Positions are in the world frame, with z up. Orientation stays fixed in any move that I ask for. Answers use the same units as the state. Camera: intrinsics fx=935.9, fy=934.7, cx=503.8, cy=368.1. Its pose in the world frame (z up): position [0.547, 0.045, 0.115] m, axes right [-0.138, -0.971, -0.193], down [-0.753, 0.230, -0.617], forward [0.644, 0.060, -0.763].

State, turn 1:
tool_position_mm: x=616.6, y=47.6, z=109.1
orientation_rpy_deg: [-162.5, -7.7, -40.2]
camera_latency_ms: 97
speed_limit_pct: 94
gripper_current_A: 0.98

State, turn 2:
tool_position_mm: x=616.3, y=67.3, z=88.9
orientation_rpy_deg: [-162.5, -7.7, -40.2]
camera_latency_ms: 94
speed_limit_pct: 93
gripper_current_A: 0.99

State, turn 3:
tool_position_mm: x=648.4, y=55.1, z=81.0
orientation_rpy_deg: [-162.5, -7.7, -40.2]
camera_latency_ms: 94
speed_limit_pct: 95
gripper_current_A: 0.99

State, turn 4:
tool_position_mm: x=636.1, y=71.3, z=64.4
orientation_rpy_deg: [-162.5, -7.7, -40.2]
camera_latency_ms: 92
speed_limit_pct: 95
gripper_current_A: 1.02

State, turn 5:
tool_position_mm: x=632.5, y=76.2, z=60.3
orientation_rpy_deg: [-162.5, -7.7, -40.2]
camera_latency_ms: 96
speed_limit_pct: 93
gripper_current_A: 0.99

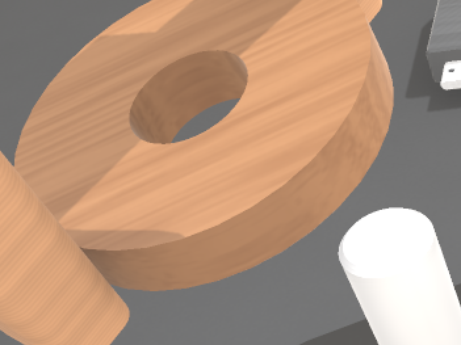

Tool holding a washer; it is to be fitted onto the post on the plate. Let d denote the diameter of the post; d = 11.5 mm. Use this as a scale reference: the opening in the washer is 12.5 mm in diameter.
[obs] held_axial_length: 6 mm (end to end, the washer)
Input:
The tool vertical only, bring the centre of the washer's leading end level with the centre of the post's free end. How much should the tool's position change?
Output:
x=0.0, y=0.0, z=-17.6

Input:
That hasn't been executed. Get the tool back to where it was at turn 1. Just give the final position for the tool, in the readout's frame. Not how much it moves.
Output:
x=616.6, y=47.6, z=109.1

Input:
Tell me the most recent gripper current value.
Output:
0.99 A
